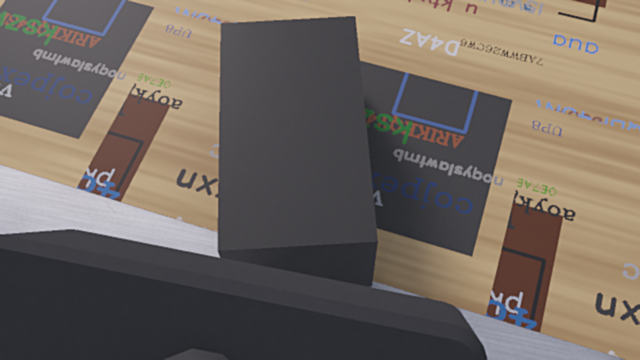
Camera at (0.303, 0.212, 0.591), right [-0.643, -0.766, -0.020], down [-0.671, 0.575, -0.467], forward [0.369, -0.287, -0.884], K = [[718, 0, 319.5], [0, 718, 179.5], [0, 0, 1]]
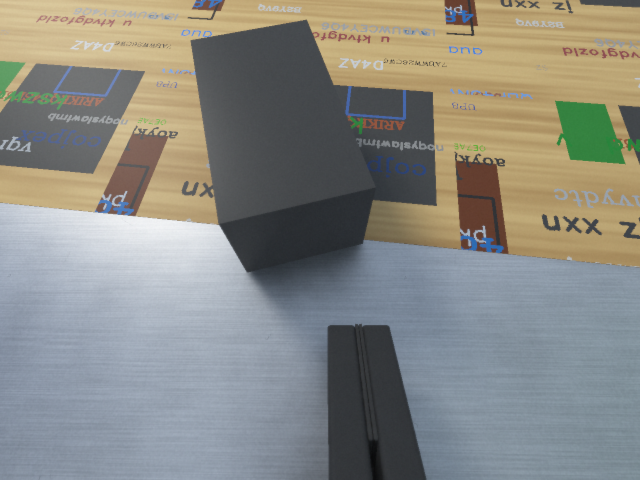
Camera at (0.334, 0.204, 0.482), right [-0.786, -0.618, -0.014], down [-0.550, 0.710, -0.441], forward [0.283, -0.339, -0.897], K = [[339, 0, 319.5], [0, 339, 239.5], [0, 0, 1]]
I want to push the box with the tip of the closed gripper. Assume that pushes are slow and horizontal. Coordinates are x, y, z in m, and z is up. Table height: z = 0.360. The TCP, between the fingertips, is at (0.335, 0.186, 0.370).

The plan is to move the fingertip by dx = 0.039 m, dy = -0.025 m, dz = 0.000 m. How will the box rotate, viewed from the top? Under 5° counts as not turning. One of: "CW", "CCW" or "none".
none

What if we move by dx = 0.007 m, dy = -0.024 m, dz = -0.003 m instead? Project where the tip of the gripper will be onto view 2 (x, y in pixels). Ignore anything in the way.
(379, 284)

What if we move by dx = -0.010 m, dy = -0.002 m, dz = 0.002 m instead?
(388, 366)
